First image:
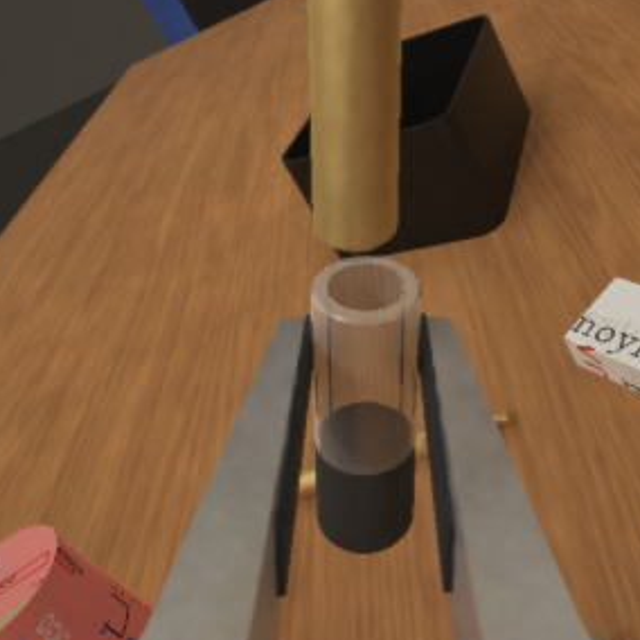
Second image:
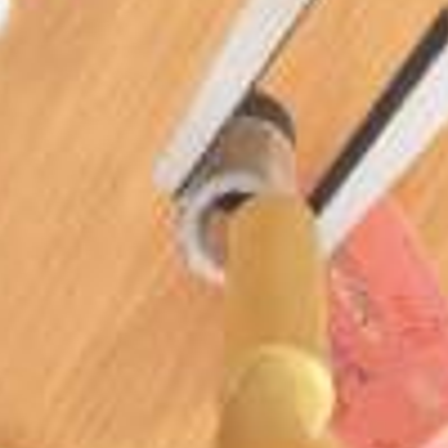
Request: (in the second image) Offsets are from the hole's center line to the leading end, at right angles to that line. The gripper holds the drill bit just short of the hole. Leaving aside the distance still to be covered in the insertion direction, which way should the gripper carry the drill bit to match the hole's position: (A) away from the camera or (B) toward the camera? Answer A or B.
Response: A

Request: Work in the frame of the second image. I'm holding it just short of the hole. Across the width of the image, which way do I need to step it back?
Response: To the left.

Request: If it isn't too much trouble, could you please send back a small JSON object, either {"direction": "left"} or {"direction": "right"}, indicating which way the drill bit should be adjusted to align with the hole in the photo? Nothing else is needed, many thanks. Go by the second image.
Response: {"direction": "left"}

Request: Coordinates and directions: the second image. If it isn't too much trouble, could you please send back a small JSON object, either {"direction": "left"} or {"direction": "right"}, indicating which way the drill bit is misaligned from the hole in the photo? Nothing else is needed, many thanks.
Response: {"direction": "right"}
